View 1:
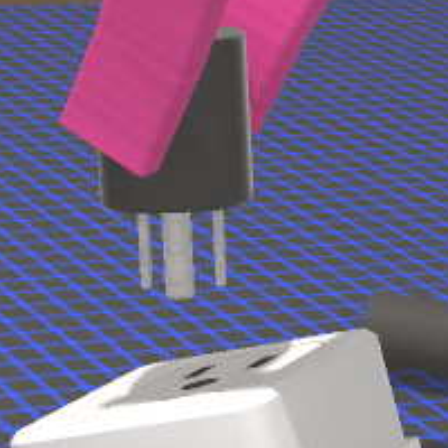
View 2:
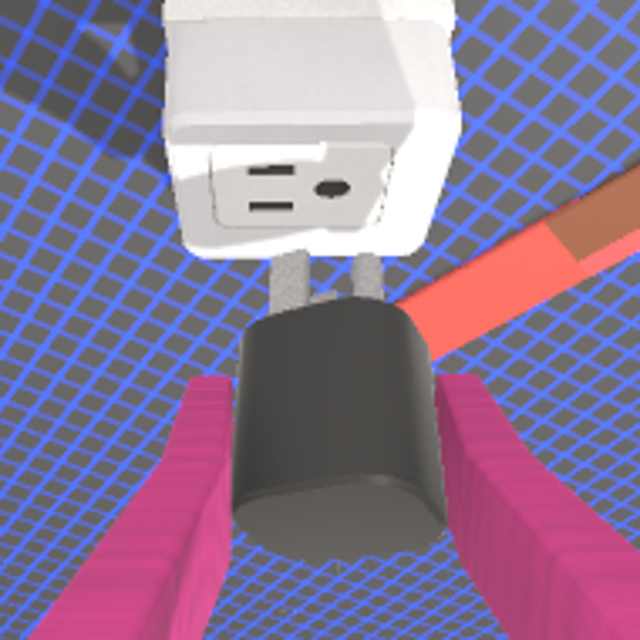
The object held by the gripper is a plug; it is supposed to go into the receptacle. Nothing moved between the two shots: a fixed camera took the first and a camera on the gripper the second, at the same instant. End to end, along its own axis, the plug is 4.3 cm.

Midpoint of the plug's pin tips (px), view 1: x=182, y=290
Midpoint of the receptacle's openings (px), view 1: x=215, y=374
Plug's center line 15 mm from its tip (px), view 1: x=177, y=202
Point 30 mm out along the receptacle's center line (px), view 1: x=171, y=204
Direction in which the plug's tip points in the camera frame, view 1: [0.05, 1.00, 0.06]
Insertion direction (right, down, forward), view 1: [0.25, 0.97, 0.00]
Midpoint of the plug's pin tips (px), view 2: x=333, y=267
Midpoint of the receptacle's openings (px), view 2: x=299, y=189
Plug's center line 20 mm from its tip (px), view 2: x=335, y=372
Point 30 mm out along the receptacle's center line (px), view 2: x=305, y=350
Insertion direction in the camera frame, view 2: [-0.01, -0.85, 0.53]
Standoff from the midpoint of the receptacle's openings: 1.59 cm
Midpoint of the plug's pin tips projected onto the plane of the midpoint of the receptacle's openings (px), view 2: x=329, y=185
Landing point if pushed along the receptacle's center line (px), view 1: x=206, y=382
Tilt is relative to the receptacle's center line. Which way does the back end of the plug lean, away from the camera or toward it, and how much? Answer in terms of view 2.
Toward the camera, 12 degrees.
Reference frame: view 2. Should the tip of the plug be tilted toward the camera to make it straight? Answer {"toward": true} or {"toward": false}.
{"toward": true}
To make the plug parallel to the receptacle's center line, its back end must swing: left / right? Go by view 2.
Right
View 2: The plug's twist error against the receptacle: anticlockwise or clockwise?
The twist error is anticlockwise.
